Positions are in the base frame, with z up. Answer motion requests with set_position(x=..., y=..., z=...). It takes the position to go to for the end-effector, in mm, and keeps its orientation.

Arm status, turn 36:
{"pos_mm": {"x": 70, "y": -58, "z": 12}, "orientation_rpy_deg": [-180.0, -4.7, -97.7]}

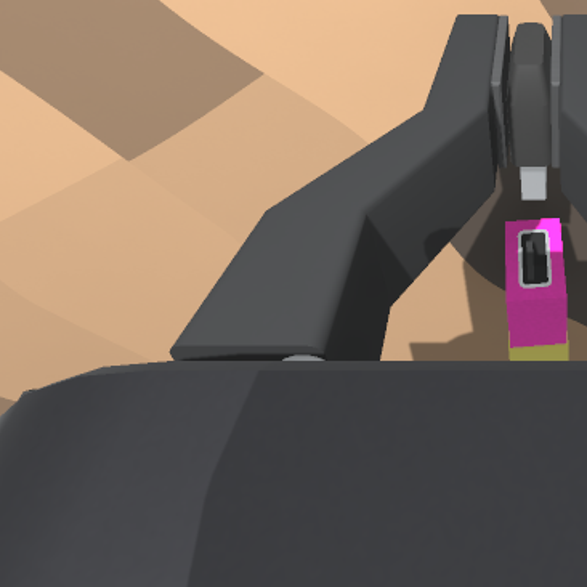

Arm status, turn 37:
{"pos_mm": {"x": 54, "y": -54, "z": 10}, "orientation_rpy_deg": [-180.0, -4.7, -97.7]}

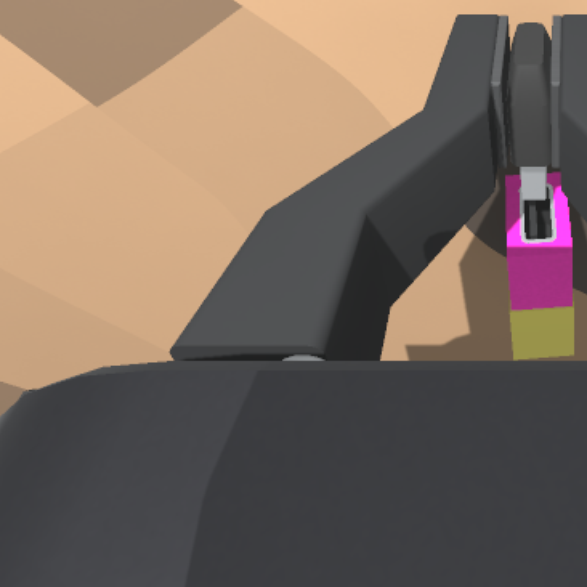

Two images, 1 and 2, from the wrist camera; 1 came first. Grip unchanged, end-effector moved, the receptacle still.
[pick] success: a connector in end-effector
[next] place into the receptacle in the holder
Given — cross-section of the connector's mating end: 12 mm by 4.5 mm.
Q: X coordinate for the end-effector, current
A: 54
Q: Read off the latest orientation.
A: [-180.0, -4.7, -97.7]
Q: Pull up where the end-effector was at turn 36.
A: {"x": 70, "y": -58, "z": 12}
